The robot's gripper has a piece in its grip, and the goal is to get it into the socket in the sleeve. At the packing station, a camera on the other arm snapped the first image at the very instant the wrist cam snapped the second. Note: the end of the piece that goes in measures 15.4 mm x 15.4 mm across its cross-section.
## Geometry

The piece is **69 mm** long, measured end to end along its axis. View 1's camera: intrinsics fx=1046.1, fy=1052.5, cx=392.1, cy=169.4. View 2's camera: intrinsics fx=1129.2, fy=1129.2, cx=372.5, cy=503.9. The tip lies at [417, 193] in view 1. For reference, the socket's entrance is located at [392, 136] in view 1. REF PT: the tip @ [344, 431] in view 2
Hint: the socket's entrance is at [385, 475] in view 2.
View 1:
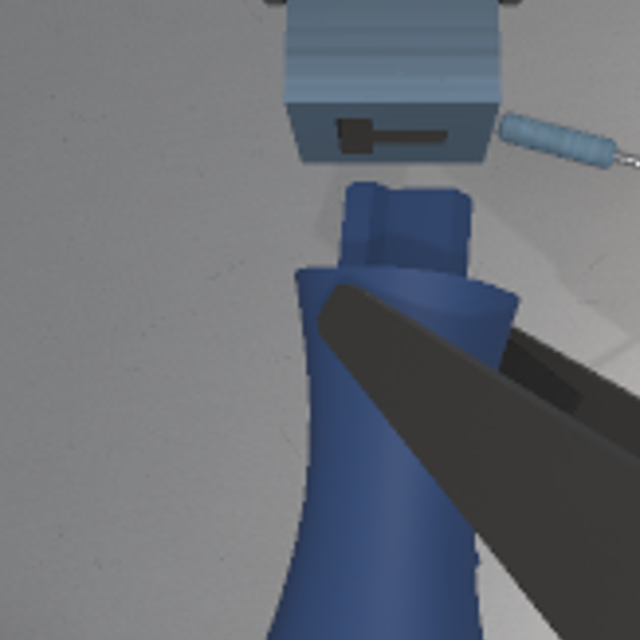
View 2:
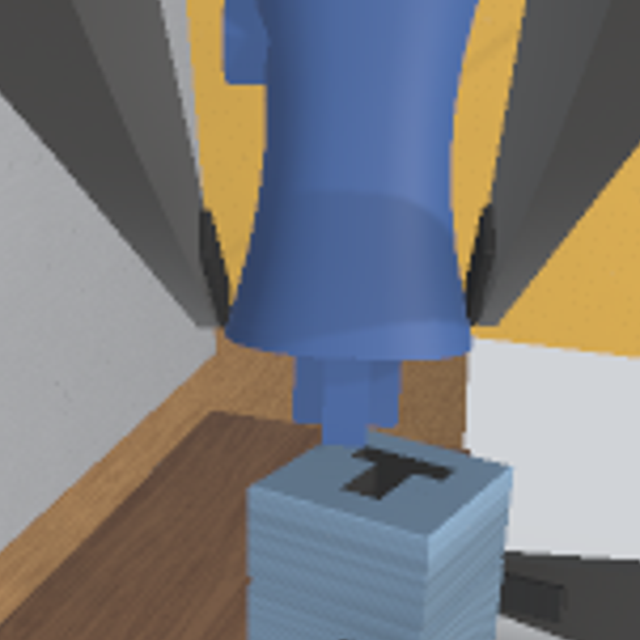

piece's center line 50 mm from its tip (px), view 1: [386, 550]
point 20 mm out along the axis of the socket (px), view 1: [392, 273]
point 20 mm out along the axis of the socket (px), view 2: [393, 344]
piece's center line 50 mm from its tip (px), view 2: [362, 57]
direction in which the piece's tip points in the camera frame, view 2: [-0.05, 0.94, 0.35]
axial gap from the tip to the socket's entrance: 7.0 mm
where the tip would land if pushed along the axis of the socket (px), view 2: [342, 475]
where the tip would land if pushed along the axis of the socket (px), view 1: [417, 147]
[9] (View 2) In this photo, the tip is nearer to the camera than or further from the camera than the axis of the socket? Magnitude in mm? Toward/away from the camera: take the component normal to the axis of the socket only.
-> nearer, 0.8 mm
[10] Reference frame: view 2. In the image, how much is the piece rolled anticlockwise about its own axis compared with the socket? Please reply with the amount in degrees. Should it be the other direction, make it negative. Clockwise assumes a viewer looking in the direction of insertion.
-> 29.4
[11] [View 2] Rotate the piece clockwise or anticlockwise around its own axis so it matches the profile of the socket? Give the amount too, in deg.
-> clockwise, 29.4°
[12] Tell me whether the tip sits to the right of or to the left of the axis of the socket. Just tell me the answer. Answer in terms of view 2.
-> left
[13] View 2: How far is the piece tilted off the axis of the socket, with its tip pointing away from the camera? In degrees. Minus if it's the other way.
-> -5.8
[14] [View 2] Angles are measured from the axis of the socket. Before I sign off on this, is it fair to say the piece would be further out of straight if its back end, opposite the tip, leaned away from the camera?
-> Yes
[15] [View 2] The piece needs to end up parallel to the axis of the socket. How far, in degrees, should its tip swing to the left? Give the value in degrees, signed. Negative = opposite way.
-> -0.3
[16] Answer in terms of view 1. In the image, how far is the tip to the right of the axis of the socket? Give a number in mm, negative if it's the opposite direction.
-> 3.6
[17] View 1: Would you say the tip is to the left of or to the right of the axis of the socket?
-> right
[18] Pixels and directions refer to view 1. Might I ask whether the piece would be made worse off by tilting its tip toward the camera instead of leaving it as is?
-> Yes
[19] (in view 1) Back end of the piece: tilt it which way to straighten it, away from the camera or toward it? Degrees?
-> Toward the camera, 2.5°
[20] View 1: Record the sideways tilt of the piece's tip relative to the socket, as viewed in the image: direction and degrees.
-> Right, 5.3°
